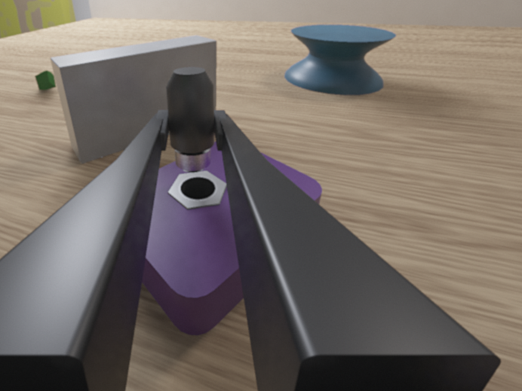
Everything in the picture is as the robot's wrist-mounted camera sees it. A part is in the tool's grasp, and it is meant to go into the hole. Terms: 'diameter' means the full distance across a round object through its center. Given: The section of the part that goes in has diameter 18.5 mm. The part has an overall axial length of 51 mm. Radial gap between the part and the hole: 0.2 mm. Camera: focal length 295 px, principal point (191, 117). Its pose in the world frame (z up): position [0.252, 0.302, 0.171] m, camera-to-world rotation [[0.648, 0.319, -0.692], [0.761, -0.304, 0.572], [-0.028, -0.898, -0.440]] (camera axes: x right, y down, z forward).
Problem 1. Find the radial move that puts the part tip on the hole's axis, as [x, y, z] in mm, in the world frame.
[3.6, -0.3, 0.0]
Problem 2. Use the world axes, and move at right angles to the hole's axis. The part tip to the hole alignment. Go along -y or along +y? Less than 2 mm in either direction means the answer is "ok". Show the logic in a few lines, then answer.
Move right ≈ 2.1 mm, along [0.64, 0.76, 0.00]
Move to the far side ≈ -2.9 mm, along [-0.76, 0.64, 0.00]
y: 2.1 × 0.76 + -2.9 × 0.64 = -0.3 mm
So: ok
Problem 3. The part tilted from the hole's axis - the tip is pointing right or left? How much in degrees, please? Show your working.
Tip at (193, 166)
50 mm back along its center line: (189, 72)
If it were straight, that would be at (190, 74)
The difference has a component of 1.2 px left
At about 2.19 px/mm, that's 1.2 / 2.19 = 0.5 mm
Its top leans asin(0.5 / 50) = 1° that way, so its tip points right
So: right, 1°
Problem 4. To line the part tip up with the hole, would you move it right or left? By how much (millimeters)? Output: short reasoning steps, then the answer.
Tip at (193, 166), hole at (197, 187)
Gap along the axis ≈ 12.1 mm
Pushed straight in, it lands at (193, 184)
Its miss has a component of 3.8 px left
Scale that way ≈ 1.85 px/mm
Offset = 3.8 / 1.85 = 2.1 mm
So: right, 2.1 mm
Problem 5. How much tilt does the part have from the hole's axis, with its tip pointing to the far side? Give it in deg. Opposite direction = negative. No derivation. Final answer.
-4
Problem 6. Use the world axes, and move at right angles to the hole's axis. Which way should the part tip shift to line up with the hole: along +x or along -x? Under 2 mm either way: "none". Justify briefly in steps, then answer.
Move right ≈ 2.1 mm, along [0.64, 0.76, 0.00]
Move to the far side ≈ -2.9 mm, along [-0.76, 0.64, 0.00]
x: 2.1 × 0.64 + -2.9 × -0.76 = 3.5 mm
So: +x
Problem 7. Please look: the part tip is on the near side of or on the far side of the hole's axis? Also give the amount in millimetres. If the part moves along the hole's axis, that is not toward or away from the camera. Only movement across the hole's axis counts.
far side, 2.9 mm
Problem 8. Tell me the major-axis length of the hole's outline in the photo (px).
35 px
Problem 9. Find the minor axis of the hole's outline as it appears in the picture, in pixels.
23 px
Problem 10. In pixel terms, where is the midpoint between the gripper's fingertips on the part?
(191, 117)
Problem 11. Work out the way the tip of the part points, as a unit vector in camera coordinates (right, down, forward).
[0.04, 0.93, 0.38]
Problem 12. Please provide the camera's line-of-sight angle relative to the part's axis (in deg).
59°
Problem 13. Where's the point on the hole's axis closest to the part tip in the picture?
(197, 169)
